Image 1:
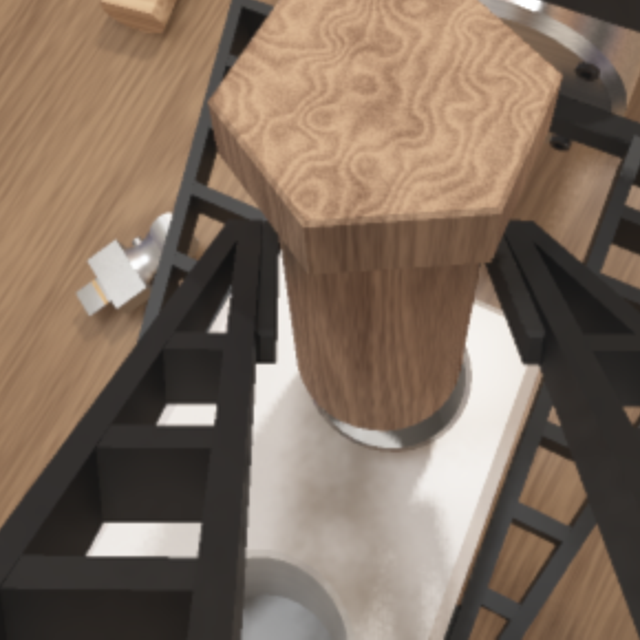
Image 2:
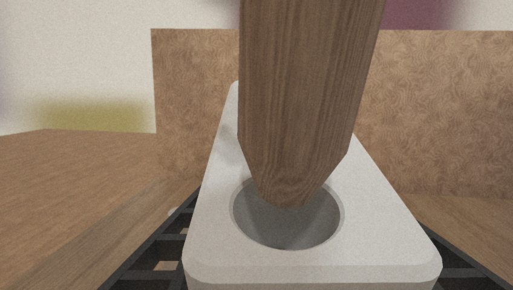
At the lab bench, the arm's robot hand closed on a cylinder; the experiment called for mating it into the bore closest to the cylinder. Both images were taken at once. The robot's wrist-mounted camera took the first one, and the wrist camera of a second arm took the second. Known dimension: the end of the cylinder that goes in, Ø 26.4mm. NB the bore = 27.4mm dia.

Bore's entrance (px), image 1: [387, 367]
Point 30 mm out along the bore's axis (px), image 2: [292, 90]
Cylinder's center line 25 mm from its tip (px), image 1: [378, 323]
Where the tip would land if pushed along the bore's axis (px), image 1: [376, 389]

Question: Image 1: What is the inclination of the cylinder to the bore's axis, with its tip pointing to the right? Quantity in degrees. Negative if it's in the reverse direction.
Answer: 3

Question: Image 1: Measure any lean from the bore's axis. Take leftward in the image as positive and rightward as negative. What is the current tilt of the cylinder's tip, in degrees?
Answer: -3°

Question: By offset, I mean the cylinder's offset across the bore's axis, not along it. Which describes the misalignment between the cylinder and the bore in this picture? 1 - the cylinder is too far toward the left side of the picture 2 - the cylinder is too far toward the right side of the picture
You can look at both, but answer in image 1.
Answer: 1

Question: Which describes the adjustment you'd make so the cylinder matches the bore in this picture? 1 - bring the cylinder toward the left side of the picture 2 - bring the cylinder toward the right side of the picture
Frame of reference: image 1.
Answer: 2
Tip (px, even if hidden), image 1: [377, 387]

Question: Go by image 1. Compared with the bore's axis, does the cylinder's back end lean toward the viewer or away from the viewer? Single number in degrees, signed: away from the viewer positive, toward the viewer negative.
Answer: 1
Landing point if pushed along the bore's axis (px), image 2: [284, 192]
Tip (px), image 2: [284, 188]
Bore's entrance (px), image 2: [285, 203]
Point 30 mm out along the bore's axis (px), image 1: [402, 292]
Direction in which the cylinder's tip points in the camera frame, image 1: [0.08, 0.61, 0.79]
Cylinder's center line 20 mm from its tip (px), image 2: [293, 121]

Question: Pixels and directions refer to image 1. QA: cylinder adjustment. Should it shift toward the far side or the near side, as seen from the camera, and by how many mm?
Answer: Far side, 4.4 mm

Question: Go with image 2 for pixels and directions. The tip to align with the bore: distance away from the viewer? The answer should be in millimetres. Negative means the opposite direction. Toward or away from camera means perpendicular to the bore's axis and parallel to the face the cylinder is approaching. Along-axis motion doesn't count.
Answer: -4.5

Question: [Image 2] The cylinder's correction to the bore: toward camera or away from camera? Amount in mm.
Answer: Toward camera, 4.5 mm.
